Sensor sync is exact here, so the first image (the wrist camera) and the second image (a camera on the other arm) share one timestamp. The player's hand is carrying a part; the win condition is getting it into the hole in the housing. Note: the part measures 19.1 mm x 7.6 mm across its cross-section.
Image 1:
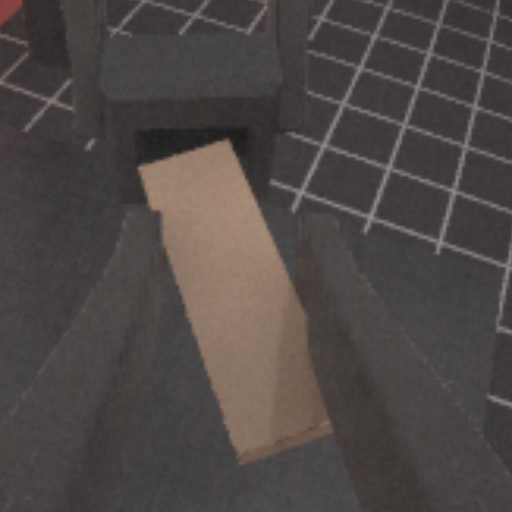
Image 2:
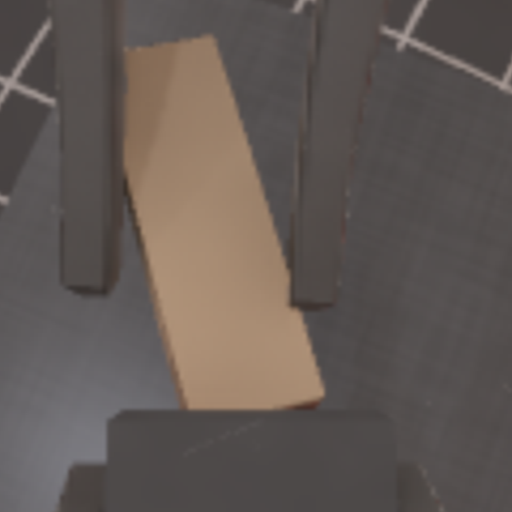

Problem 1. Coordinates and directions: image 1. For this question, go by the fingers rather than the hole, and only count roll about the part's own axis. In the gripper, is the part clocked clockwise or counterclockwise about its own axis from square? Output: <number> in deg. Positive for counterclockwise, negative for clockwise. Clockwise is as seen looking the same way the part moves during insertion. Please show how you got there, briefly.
Across its tip, its midline runs from (141, 177) to (229, 149)
Square in the fingers, that would run from (140, 174) to (229, 152)
So it's rolled about 7° counterclockwise
Final answer: +7
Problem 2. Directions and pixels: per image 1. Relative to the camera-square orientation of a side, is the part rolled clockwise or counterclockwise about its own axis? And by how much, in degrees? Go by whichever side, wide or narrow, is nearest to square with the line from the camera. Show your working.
Across its tip, its midline runs from (141, 177) to (229, 149)
Square to the camera, that would run from (142, 180) to (228, 146)
So it's rolled about 6° clockwise
Final answer: 6 deg clockwise
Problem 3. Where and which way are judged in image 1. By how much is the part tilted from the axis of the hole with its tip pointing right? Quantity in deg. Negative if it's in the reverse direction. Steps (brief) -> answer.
Tip at (185, 163)
50 mm back along its center line: (270, 382)
If it were straight, that would be at (196, 397)
The difference has a component of 75.4 px right
At about 5.87 px/mm, that's 75.4 / 5.87 = 12.8 mm
Its rear end leans asin(12.8 / 50) = 15° that way, so its tip points left
Final answer: -15
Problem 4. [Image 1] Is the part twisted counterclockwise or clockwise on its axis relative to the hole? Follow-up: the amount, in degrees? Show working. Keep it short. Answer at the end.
Across its tip, its midline runs from (141, 177) to (229, 149)
Matched to the hole, that would run from (140, 174) to (229, 152)
So it's rolled about 6° counterclockwise
Final answer: 6 deg counterclockwise
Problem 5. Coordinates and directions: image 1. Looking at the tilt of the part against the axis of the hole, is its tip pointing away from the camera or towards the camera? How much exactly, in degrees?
1 deg away
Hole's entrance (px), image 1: (194, 148)
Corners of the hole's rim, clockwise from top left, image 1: (139, 133), (249, 130), (246, 161), (142, 165)
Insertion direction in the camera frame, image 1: [-0.06, -0.78, 0.62]
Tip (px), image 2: (256, 420)
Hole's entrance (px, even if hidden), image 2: (242, 435)
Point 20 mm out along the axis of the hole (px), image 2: (241, 298)
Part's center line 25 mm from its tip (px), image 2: (211, 258)
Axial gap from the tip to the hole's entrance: 2.6 mm
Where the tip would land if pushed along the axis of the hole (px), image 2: (256, 437)
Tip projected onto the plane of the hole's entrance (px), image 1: (185, 153)
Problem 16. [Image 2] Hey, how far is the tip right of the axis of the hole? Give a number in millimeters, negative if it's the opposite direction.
+1.9
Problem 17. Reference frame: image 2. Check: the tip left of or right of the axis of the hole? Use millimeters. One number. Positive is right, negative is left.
+1.9
